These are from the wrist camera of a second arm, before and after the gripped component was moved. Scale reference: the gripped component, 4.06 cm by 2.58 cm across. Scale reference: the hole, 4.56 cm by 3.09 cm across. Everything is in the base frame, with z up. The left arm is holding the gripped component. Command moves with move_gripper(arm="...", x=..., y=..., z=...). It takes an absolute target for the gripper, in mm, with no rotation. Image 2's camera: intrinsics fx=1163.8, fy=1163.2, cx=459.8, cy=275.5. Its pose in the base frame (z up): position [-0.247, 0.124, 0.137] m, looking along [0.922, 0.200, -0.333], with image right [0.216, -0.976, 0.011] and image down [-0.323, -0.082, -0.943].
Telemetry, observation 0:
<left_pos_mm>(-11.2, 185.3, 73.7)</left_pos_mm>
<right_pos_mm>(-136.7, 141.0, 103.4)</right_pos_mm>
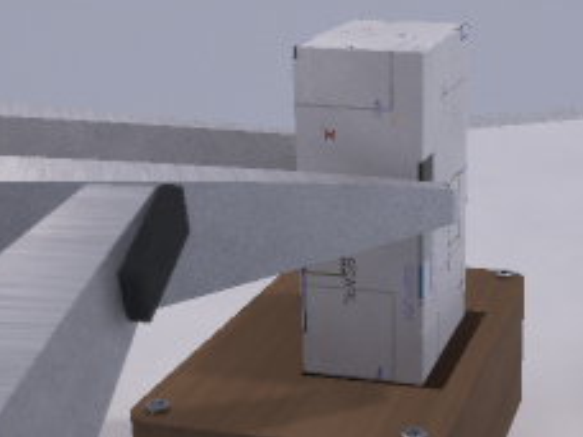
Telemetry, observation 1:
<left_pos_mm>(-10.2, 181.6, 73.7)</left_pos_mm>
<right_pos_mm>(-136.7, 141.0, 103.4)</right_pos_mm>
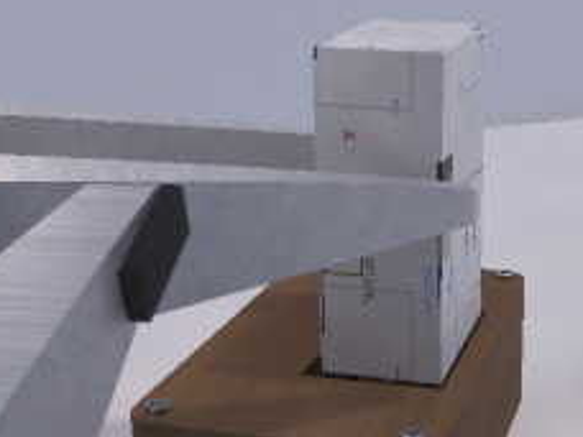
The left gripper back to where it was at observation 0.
move_gripper(arm="left", x=-11.2, y=185.3, z=73.7)
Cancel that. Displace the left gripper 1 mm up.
move_gripper(arm="left", x=-10.2, y=181.6, z=74.7)
